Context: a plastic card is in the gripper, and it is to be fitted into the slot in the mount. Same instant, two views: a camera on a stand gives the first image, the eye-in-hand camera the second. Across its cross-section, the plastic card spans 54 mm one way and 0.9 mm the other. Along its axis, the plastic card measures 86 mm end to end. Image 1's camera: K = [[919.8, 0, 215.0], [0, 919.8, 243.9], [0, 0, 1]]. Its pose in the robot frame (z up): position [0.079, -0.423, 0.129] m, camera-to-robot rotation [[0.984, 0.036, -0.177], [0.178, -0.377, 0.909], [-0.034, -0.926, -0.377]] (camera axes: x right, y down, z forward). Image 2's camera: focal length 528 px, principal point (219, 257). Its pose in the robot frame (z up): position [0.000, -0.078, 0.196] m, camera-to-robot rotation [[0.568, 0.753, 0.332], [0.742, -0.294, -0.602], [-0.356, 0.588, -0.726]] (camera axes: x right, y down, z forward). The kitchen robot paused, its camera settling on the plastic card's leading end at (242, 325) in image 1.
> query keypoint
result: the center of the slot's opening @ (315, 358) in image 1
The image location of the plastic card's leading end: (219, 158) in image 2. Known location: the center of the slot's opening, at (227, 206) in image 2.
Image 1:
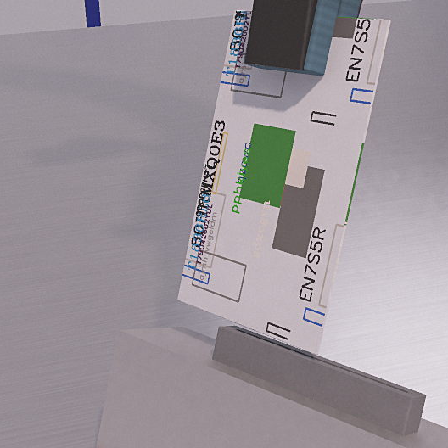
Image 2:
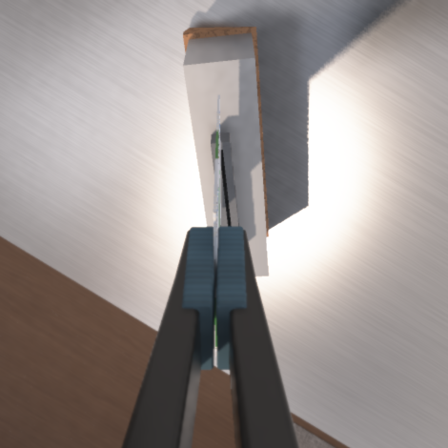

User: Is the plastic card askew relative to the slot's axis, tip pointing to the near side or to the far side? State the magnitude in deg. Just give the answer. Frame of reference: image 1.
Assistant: 0.0°

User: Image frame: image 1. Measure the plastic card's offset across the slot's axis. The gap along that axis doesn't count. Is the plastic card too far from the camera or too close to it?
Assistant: Too far from the camera, by 12.8 mm.

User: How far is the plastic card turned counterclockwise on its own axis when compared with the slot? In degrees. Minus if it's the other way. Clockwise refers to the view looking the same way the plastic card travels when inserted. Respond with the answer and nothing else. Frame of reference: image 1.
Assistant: -5.6

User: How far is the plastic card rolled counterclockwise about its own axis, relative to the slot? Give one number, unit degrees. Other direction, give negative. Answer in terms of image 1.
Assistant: -5.6

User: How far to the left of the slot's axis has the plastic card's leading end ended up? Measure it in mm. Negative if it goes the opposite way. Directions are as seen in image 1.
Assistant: 21.0

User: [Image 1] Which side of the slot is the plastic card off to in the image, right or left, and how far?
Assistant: Left, 21.0 mm

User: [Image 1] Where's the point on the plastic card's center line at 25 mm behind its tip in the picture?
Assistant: (260, 237)

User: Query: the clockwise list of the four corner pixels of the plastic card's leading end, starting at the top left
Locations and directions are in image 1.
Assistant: (180, 301), (182, 301), (314, 353), (311, 353)

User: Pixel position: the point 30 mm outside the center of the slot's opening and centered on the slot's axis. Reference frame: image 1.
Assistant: (340, 246)

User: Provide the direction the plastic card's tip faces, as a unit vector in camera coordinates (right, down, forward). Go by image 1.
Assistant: [-0.20, 0.97, 0.11]

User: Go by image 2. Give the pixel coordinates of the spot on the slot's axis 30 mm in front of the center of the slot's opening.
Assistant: (227, 244)

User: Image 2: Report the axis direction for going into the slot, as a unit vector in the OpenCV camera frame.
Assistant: [0.01, -0.60, 0.80]

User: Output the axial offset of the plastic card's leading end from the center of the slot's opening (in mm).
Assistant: 1.9 mm

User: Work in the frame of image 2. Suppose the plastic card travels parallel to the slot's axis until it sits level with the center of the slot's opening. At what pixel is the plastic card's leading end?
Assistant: (219, 156)

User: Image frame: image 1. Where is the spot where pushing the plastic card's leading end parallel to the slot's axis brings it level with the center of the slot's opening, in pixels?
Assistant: (241, 332)
